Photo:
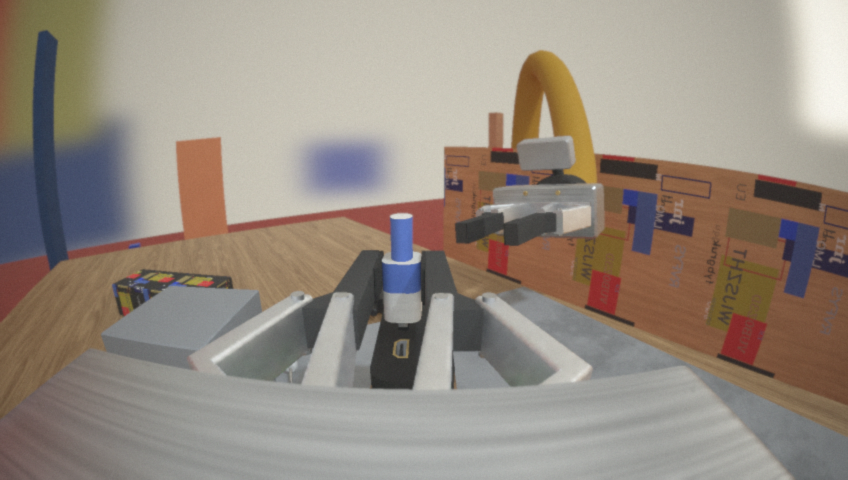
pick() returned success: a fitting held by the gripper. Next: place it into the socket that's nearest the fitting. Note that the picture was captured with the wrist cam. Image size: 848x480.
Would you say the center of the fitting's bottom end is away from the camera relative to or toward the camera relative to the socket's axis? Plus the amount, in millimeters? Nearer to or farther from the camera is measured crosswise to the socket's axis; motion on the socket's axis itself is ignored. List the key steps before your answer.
Lower end at (403, 323), socket at (403, 326)
Gap along the axis ≈ 3.9 mm
Pushed straight in, it lands at (403, 330)
Its miss has a component of 3.8 px toward the camera
Scale that way ≈ 0.93 px/mm
Offset = 3.8 / 0.93 = 4.1 mm
=> 4.1 mm toward
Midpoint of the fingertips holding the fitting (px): (402, 265)
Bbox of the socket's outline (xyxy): [397, 322, 409, 330]
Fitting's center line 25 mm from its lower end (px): (402, 276)
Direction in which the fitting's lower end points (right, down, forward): [0.00, 0.97, 0.25]
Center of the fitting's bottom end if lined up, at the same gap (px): (403, 319)
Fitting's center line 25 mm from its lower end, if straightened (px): (402, 276)
